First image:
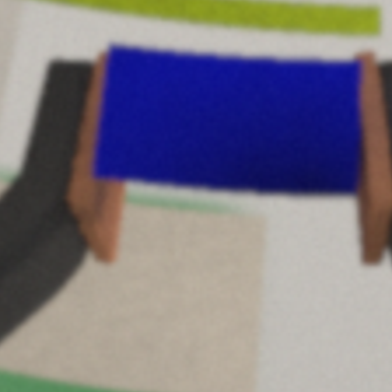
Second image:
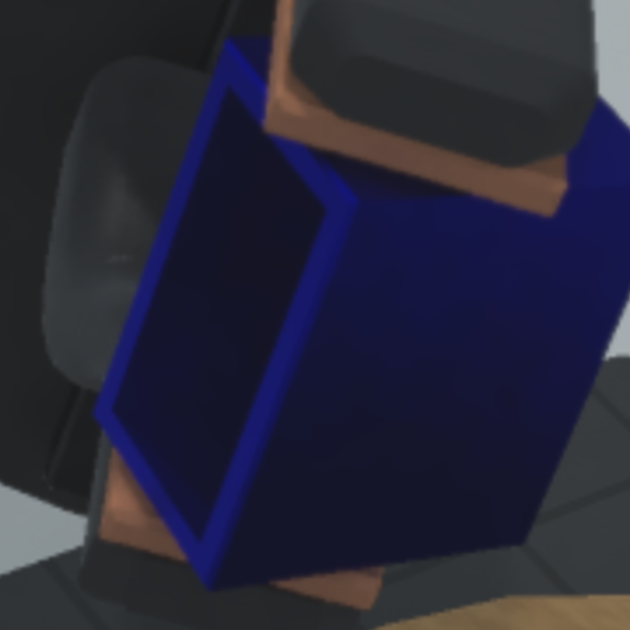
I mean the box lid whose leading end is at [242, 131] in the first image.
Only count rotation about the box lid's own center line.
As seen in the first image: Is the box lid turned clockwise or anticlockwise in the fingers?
clockwise
